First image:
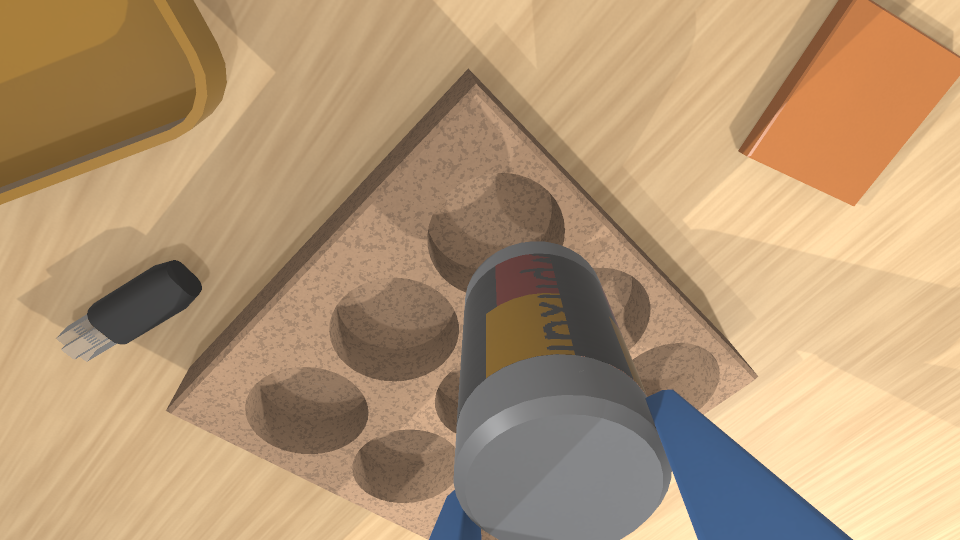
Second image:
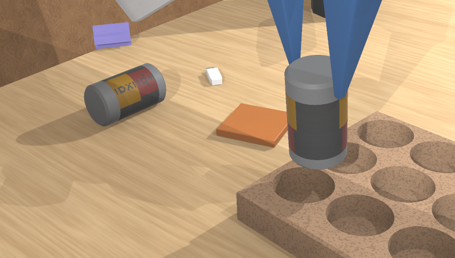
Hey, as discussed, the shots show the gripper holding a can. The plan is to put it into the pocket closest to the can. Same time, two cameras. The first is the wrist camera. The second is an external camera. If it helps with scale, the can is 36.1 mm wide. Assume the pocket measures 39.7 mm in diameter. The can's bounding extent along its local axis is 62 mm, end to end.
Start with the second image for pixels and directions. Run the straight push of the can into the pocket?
Not yet. Swing the can's rear end 2.9 degrees right and 7.0 degrees away from the camera, pivoting on its leading end. Shift the can 8.5 mm left and 8.1 mm towards the camera. Then guide it straight in.
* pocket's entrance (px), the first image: [496, 238]
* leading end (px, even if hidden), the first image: [532, 300]
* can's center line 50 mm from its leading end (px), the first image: [555, 438]
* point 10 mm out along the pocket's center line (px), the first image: [501, 255]
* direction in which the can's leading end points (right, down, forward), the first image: [0.01, -0.45, 0.89]
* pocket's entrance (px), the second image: [303, 184]
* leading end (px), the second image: [317, 153]
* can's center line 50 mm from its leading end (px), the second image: [316, 86]
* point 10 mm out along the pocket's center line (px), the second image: [303, 171]
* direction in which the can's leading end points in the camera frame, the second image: [0.11, 0.80, 0.59]
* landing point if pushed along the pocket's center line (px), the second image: [317, 177]
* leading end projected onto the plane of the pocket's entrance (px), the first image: [520, 265]
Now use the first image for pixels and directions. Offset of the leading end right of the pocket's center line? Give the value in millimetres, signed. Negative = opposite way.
4.2
